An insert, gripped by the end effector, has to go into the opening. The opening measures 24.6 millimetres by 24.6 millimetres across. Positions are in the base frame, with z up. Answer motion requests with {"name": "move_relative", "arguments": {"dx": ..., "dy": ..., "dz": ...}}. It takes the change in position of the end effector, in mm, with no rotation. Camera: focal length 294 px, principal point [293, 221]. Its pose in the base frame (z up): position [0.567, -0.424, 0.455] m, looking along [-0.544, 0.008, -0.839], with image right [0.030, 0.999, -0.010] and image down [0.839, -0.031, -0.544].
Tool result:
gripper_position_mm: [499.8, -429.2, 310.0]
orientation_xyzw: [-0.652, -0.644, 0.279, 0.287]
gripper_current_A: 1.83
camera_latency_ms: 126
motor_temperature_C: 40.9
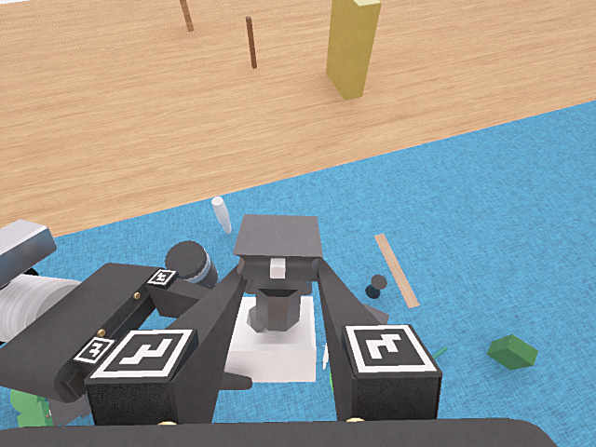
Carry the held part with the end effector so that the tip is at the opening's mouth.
{"name": "move_relative", "arguments": {"dx": -1.1, "dy": -6.4, "dz": -5.7}}

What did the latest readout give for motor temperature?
40.9 C
